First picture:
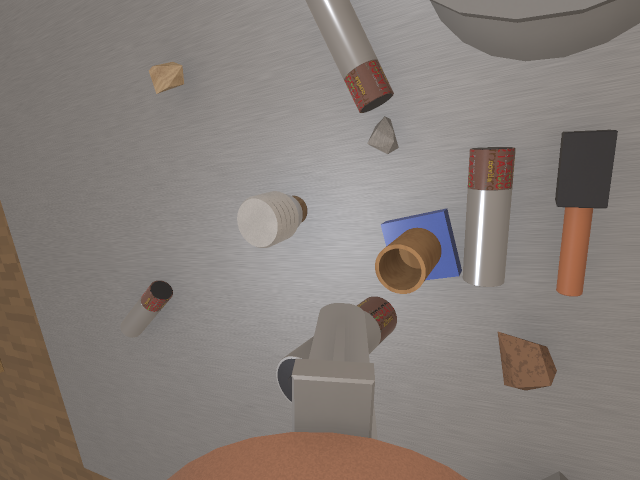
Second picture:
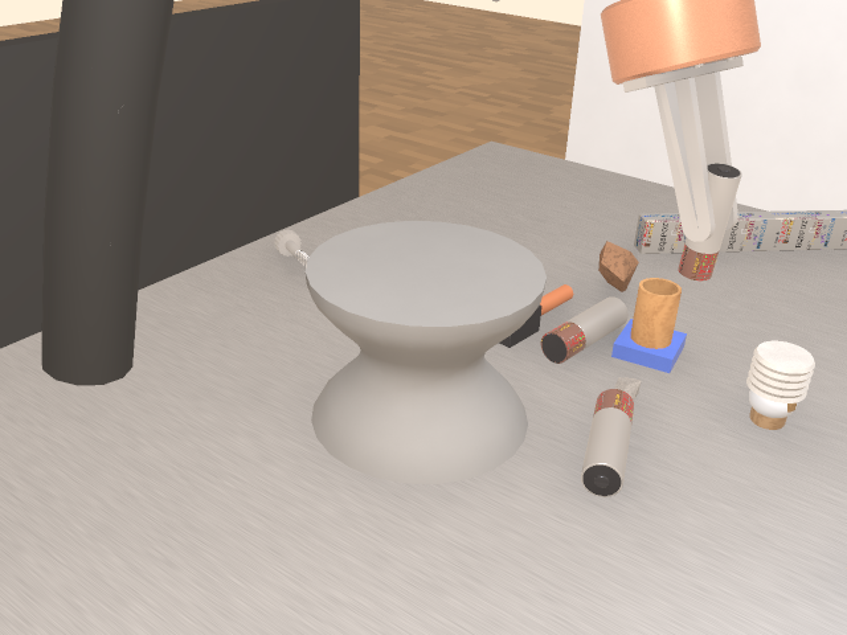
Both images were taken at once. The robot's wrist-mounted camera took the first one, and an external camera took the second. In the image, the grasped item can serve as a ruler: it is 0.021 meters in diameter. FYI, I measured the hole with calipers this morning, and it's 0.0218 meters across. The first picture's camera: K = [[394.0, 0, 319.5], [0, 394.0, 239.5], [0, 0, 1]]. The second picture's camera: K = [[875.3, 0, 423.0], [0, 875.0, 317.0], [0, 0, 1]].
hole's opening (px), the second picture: x=660, y=287
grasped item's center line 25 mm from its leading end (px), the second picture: x=704, y=237
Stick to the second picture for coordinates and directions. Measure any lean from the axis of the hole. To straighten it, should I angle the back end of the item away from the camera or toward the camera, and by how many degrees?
Away from the camera, 4 degrees
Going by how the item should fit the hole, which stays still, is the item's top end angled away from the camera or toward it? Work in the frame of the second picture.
The top end is angled 4 degrees toward the camera.
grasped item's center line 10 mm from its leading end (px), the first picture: x=369, y=322
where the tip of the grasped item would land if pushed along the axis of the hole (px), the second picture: x=693, y=280
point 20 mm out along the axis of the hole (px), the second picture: x=665, y=258
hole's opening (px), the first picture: x=399, y=269
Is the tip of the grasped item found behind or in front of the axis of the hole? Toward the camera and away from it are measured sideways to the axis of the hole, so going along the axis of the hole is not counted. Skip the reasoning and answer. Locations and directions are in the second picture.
behind
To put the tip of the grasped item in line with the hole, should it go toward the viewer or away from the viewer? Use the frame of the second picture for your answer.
toward
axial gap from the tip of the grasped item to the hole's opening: 5 mm
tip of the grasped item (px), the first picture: x=378, y=315
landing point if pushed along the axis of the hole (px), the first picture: x=381, y=311
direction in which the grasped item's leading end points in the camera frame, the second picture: [-0.07, 0.82, 0.56]
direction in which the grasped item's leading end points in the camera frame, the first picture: [0.54, -0.20, 0.82]
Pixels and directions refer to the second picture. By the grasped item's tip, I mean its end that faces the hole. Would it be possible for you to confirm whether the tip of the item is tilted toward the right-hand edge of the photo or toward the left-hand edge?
It is tilted toward the left-hand edge.
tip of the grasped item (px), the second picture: x=694, y=272
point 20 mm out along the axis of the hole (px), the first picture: x=386, y=283
